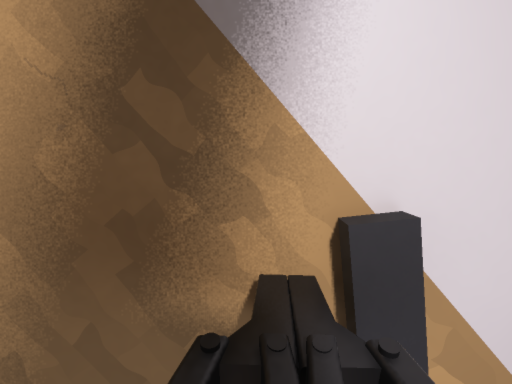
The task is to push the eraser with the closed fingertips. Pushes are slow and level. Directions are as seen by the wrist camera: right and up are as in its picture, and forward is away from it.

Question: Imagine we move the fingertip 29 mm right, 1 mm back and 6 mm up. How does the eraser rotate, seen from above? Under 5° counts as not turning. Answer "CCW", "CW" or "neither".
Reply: CW
